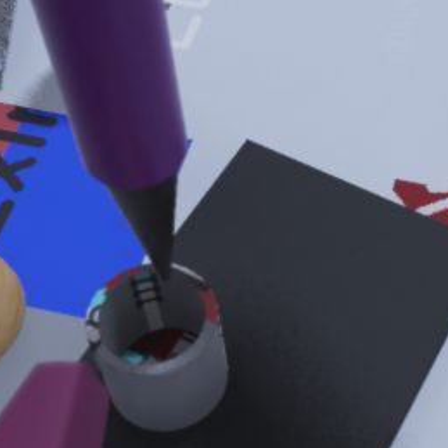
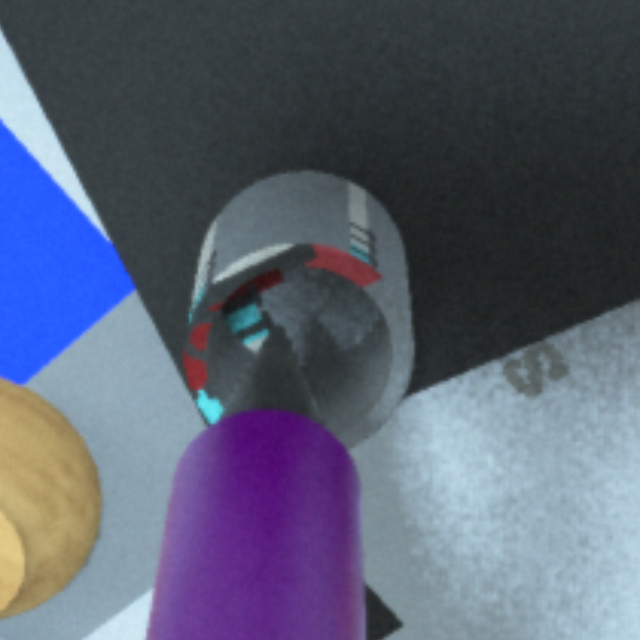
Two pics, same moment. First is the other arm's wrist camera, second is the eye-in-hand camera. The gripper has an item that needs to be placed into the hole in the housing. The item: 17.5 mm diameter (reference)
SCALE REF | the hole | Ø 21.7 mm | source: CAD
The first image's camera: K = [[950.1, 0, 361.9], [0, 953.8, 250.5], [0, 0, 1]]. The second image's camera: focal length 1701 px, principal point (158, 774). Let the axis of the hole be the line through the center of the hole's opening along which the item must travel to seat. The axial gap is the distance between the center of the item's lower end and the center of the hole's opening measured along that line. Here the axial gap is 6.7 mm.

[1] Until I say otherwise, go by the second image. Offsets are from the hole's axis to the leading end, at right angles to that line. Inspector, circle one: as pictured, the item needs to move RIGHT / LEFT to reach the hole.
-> Right
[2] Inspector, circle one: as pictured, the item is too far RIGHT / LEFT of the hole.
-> Left
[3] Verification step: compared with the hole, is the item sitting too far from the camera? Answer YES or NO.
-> NO
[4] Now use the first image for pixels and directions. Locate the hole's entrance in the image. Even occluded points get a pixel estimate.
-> (151, 316)
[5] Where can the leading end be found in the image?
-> (165, 277)
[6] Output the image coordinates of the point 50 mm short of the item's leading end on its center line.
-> (124, 106)
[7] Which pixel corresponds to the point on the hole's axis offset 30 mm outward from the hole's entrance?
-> (127, 231)
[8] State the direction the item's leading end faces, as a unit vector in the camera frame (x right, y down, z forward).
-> [-0.04, 0.56, 0.83]
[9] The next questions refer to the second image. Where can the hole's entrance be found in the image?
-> (298, 357)
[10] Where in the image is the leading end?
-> (277, 332)
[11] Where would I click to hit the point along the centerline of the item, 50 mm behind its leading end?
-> (262, 550)
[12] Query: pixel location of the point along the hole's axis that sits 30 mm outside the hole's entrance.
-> (293, 473)
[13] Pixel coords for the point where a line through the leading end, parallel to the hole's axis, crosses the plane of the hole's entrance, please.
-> (279, 310)
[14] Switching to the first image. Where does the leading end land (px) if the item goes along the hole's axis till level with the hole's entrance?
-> (170, 294)
